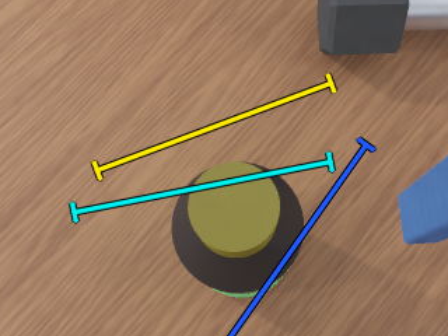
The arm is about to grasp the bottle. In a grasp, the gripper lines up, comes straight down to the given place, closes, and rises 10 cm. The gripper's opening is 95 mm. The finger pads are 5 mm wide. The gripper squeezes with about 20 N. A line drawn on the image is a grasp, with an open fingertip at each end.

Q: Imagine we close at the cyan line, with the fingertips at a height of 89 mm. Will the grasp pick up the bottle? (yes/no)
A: no
